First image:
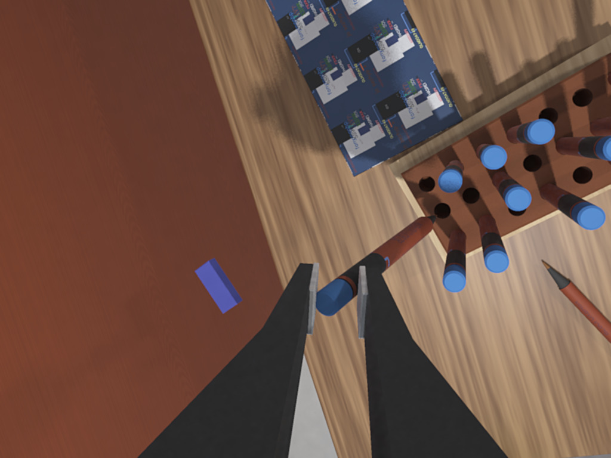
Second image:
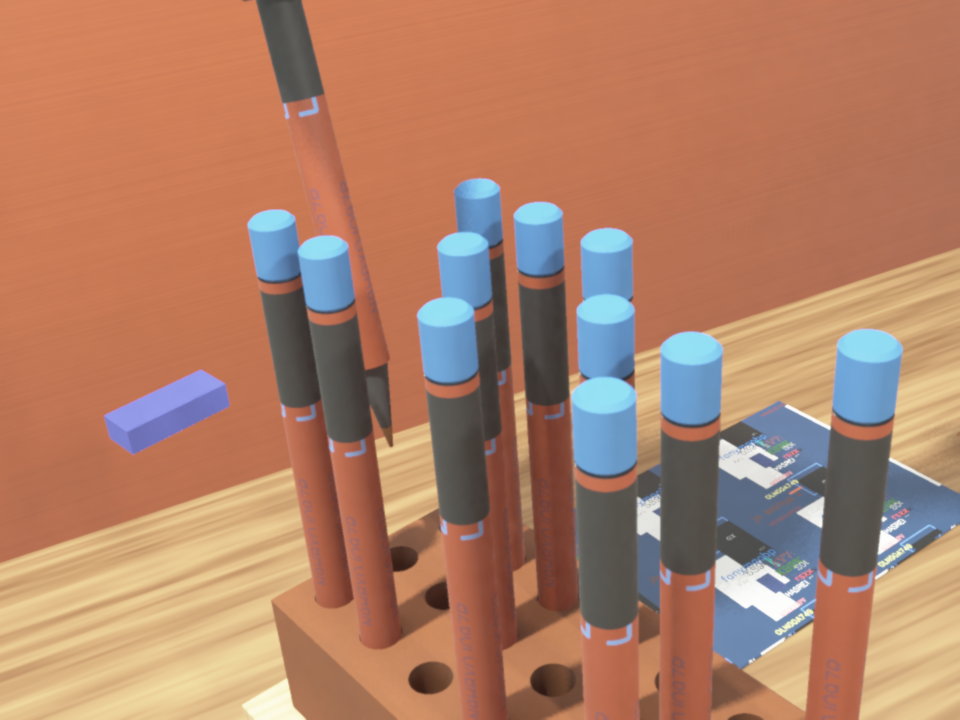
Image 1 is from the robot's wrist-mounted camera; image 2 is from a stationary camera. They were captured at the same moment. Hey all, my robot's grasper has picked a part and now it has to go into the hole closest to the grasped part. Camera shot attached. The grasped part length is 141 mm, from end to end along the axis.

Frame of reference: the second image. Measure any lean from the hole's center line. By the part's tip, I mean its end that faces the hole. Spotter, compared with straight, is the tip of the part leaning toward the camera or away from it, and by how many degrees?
Toward the camera, 13°
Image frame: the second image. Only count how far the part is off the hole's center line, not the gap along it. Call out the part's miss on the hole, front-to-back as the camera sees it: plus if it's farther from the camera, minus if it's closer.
+2.0 mm
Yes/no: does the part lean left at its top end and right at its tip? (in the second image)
yes
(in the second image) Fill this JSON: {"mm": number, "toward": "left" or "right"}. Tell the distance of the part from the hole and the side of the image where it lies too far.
{"mm": 2.1, "toward": "right"}
